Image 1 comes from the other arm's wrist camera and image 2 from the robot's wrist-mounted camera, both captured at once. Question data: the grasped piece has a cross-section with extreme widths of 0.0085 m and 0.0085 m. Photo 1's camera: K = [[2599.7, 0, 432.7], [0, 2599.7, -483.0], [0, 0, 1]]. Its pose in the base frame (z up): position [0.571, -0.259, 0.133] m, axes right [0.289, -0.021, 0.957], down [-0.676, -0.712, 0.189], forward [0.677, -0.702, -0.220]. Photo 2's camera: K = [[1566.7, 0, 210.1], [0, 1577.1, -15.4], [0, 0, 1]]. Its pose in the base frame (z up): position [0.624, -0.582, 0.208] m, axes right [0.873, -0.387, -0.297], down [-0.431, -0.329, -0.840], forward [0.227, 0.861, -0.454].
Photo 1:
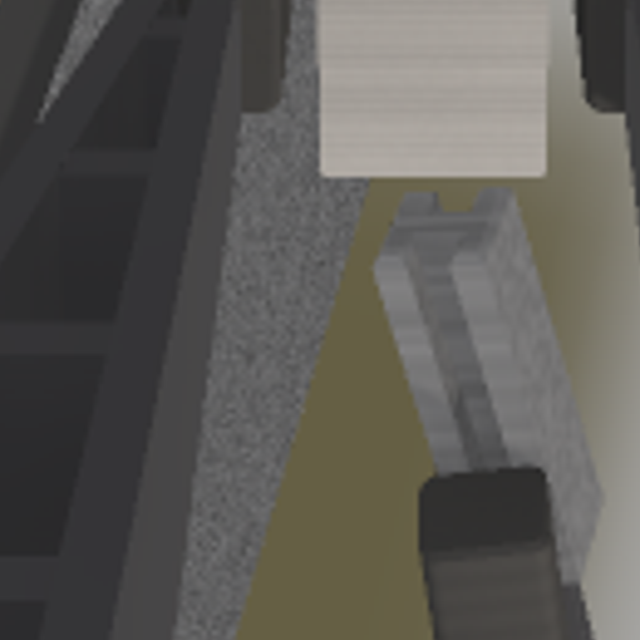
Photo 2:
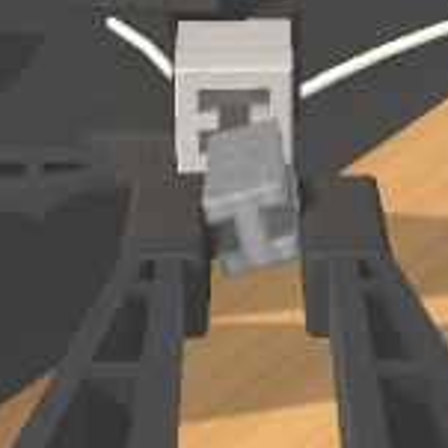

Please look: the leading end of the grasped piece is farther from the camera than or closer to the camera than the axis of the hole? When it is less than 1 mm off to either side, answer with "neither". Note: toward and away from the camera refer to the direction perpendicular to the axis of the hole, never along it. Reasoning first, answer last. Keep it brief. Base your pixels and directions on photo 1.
Photo 1: leading end at [441, 221], hole at [433, 116]
Photo 2: leading end at [253, 157], hole at [234, 122]
Let g be the gap along the axis, d the offset away from photo 1's camera, and s the offset to the right in photo 1
s ≈ 0.6 mm
In photo 1 it looks 7.4 mm out along the axis: 0.83 g - 0.55 d = 7.4
In photo 2 it looks 2.4 mm across the axis (right is positive): 1.0 d - 0.04 s = 2.4
Solving: g = 10.5 mm, d = 2.4 mm
So: farther
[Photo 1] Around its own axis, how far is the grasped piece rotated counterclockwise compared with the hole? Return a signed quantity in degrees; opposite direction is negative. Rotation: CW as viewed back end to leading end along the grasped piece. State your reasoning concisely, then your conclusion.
Across its leading end, its midline runs from [393, 224] to [489, 219]
Matched to the hole, that would run from [391, 232] to [490, 211]
So it's rolled about 16° counterclockwise
So: 16
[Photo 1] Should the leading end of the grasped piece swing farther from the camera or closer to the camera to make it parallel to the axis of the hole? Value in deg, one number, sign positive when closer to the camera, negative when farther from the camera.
0
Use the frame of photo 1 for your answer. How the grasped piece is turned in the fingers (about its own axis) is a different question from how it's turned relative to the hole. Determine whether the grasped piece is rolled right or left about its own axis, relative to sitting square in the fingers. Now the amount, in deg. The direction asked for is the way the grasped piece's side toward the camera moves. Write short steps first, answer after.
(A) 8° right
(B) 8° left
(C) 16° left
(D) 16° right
Across its leading end, its midline runs from [393, 224] to [489, 219]
Square in the fingers, that would run from [391, 232] to [490, 211]
So it's rolled about 16° left
So: C
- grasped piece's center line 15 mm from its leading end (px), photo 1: [492, 387]
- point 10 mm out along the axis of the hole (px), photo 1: [433, 237]
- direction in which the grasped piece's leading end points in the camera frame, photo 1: [-0.25, -0.91, -0.34]
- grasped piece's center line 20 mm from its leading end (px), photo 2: [252, 204]
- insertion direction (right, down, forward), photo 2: [0.02, -0.39, 0.92]
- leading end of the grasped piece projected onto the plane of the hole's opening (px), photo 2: [252, 117]
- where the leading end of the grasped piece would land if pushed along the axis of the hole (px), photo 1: [441, 97]
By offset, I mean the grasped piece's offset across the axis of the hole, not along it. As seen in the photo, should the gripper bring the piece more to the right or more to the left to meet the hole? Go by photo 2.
It should bring it more to the left.
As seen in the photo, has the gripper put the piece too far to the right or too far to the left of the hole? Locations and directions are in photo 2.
It has put it too far to the right.
